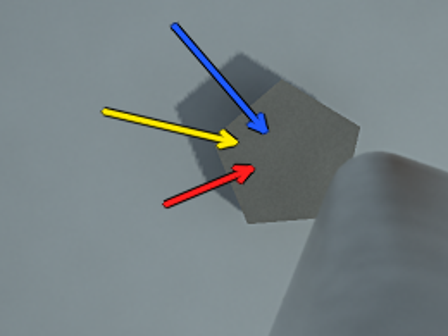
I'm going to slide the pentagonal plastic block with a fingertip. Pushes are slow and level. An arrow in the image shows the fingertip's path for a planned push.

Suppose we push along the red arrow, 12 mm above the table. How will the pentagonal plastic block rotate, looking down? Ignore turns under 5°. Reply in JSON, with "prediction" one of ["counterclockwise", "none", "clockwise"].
{"prediction": "none"}

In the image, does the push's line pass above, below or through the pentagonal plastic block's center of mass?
Through it
